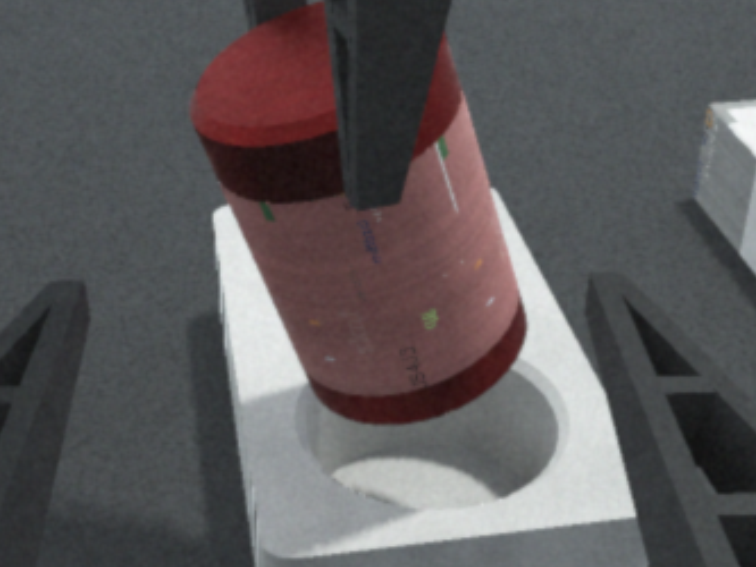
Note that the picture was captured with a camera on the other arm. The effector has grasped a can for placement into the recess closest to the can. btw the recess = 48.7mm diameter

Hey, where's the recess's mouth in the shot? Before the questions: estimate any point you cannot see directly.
[431, 414]
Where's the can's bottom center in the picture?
[418, 350]
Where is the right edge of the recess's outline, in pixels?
[559, 419]
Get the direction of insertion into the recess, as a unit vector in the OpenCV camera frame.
[0.00, 0.82, 0.57]
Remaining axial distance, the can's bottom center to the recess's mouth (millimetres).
16.2 mm
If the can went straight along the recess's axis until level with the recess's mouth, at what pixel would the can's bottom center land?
[416, 418]
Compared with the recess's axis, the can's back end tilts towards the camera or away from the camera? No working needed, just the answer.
Towards
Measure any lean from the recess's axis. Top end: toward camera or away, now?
toward
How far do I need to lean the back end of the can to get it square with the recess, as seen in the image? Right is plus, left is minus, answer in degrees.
16.6°
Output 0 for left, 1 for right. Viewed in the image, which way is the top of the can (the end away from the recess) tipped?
0
